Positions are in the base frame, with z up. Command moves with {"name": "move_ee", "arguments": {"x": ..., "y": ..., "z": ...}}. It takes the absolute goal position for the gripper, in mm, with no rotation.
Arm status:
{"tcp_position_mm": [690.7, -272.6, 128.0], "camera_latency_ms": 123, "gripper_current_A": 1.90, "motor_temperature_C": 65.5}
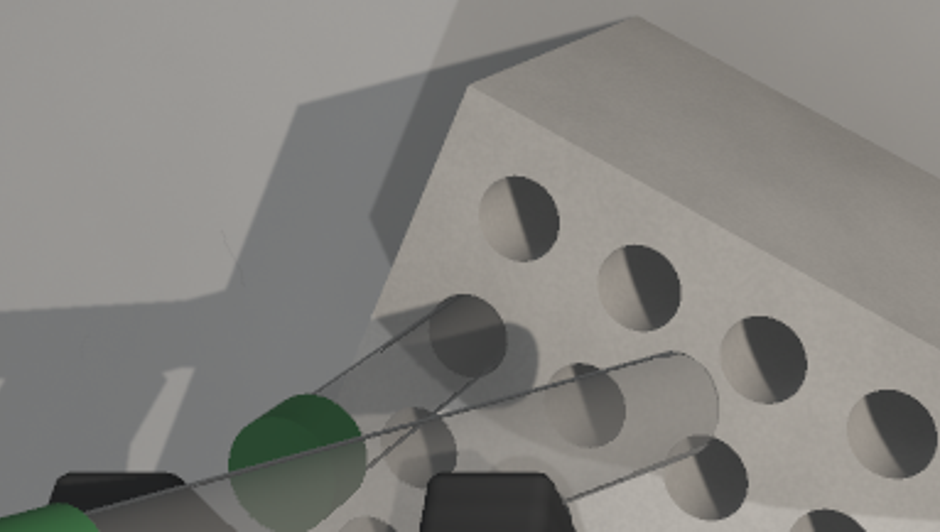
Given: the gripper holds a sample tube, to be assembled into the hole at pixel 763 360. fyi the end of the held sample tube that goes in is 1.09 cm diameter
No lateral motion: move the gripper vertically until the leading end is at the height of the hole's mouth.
{"name": "move_ee", "arguments": {"x": 690.7, "y": -272.6, "z": 97.3}}
